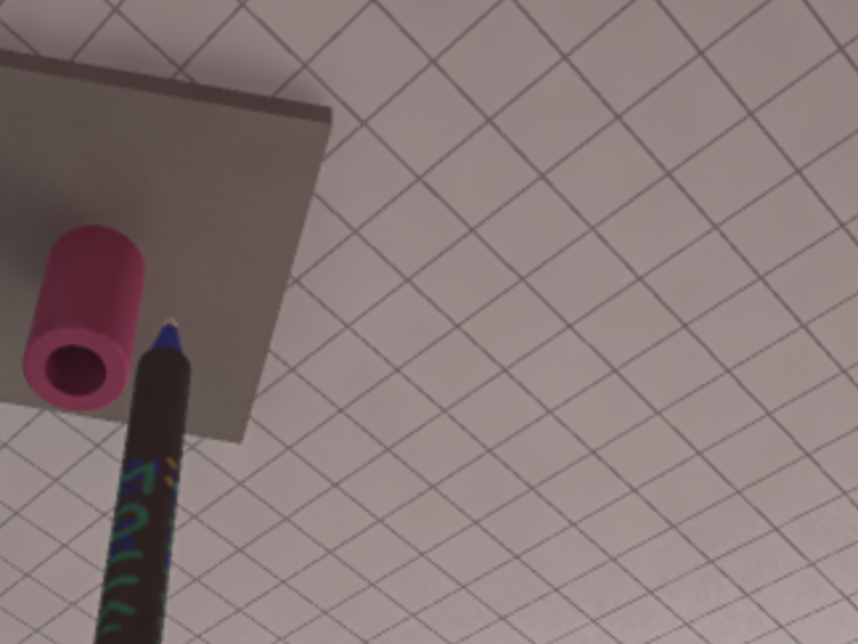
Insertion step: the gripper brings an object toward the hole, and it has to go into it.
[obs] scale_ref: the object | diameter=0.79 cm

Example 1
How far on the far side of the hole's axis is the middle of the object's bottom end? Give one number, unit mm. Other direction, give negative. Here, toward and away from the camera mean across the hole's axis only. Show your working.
Leading end at (171, 318), hole at (75, 371)
Gap along the axis ≈ 0.2 mm
Pushed straight in, it lands at (171, 317)
Its miss has a component of 68.8 px closer to the camera
Scale that way ≈ 5.29 px/mm
Offset = 68.8 / 5.29 = 13.0 mm
=> -13.0
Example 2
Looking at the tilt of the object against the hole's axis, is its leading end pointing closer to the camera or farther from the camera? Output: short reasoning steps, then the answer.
Leading end at (171, 318)
50 mm back along its center line: (141, 540)
If it were straight, that would be at (140, 551)
The difference has a component of 10.9 px closer to the camera
At about 5.64 px/mm, that's 10.9 / 5.64 = 1.9 mm
Its tail end leans asin(1.9 / 50) = 2° that way, so its leading end points farther from the camera
=> Farther
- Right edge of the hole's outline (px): (106, 376)
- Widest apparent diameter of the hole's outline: 63 px
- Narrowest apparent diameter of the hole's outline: 50 px
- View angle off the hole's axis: 38°
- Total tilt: 2°
